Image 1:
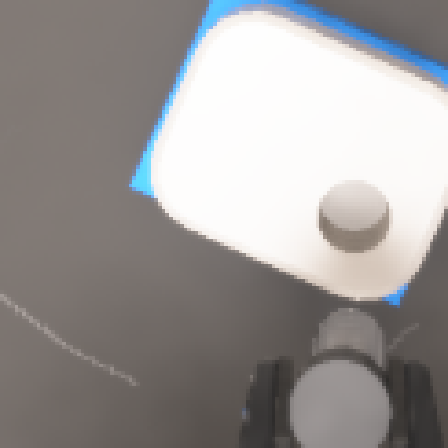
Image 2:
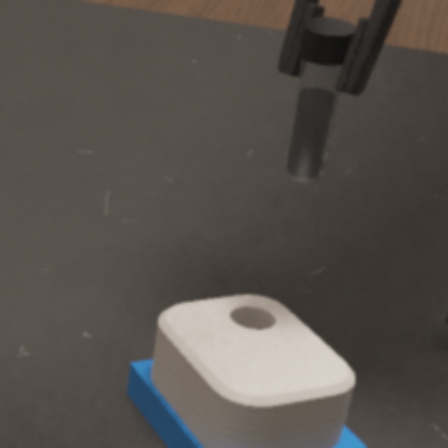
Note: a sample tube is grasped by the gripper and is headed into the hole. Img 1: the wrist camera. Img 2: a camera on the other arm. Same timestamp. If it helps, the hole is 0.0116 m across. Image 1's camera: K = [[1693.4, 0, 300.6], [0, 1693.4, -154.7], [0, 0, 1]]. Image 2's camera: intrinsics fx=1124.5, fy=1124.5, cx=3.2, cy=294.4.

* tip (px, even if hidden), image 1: (350, 344)
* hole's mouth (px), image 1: (354, 216)
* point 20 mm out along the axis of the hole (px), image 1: (355, 245)
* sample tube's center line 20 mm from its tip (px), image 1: (344, 377)
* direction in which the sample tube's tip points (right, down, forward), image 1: [0.06, 0.09, 0.99]
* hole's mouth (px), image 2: (252, 318)
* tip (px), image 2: (302, 174)
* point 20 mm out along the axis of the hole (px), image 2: (265, 247)
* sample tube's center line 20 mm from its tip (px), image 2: (316, 96)
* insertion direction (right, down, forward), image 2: [-0.05, 0.87, 0.49]
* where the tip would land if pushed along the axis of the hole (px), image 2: (276, 307)
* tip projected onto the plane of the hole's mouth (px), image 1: (349, 275)
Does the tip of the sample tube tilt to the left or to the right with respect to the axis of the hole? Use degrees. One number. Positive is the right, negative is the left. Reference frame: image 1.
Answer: 2
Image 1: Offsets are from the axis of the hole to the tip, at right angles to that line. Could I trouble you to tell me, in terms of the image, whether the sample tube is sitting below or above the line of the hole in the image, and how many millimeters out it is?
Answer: Below, 9.2 mm
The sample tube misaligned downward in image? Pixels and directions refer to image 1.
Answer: Yes
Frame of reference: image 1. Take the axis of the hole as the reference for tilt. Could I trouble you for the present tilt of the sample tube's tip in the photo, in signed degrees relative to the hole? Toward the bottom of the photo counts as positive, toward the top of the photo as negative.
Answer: +5°
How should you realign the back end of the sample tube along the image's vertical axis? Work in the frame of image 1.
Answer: Tilt it down
